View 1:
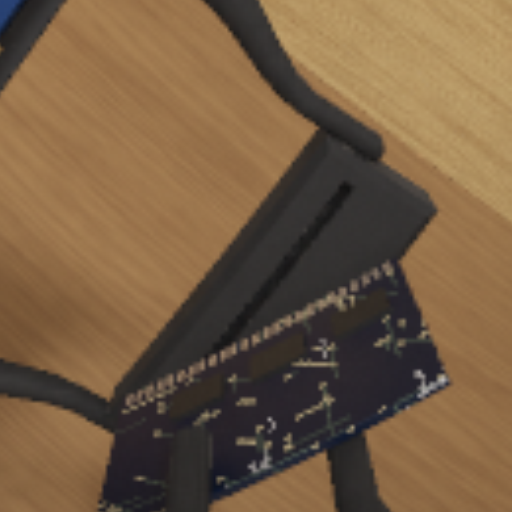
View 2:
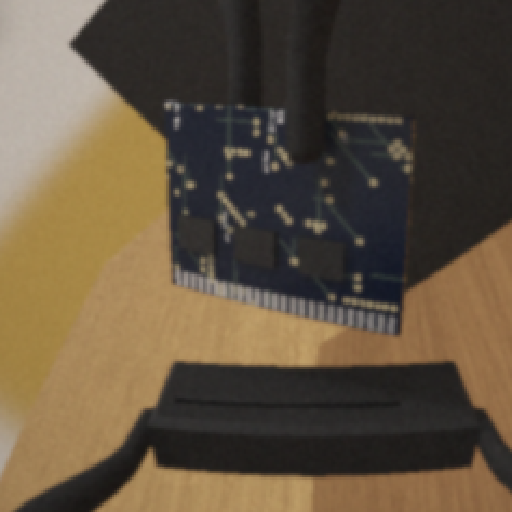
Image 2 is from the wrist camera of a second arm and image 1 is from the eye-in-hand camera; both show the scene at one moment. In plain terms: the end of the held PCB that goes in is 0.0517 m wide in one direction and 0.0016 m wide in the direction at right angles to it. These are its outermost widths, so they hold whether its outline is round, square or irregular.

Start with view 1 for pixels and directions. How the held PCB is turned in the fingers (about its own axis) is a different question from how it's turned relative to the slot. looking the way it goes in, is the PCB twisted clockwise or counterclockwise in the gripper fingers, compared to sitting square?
counterclockwise

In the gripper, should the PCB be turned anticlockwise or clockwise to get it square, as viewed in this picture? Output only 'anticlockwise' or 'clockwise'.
clockwise

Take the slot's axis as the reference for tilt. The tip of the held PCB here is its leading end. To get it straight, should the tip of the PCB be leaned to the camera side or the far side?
Lean it 3° to the far side.

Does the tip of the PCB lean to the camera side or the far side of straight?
It leans to the camera side, by 3°.

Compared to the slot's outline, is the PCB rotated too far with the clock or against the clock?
with

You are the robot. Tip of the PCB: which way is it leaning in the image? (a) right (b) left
b

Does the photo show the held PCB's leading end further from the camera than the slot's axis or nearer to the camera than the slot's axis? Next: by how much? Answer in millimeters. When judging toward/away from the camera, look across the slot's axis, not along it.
2.7 mm nearer

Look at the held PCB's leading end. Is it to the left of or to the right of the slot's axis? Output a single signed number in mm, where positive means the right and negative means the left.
-1.1

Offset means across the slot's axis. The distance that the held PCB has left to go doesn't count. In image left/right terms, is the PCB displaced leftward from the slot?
Yes
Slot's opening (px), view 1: [266, 291]
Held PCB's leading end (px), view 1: [258, 335]
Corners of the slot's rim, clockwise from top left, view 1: [343, 183], [352, 189], [192, 388], [184, 383]
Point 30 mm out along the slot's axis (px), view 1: [264, 357]
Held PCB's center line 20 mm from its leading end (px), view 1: [261, 396]
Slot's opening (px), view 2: [287, 404]
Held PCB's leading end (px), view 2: [275, 309]
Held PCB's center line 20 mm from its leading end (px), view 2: [275, 216]
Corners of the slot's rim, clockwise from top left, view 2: [177, 396], [400, 399], [401, 405], [175, 401]
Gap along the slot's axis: 27.5 mm
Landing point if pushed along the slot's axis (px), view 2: [279, 411]
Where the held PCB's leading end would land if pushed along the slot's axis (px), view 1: [261, 278]
